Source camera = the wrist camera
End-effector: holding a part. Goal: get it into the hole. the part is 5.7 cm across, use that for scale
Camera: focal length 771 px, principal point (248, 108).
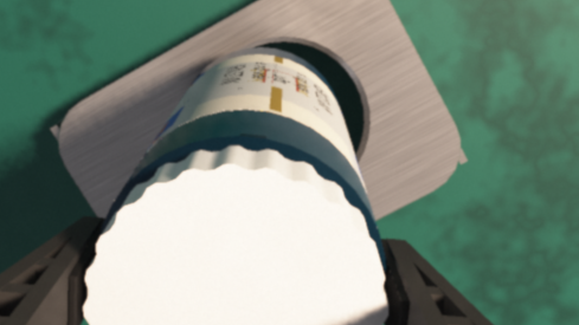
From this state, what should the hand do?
Shift the part 8.3 mm to the right and 1.9 mm toward the bottom of the picture. Then push it straight in.
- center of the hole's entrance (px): (283, 122)
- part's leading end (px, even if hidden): (260, 127)
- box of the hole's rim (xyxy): [203, 42, 364, 199]
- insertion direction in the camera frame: [0.04, -0.21, 0.98]
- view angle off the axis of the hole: 13 degrees
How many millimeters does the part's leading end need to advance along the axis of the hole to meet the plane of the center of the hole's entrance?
Can't tell exactly from nearly end-on: probably 3 to 32 mm. A look from the side would settle it.
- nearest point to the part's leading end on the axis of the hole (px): (283, 132)
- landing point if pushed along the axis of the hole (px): (261, 117)
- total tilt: 1 degree
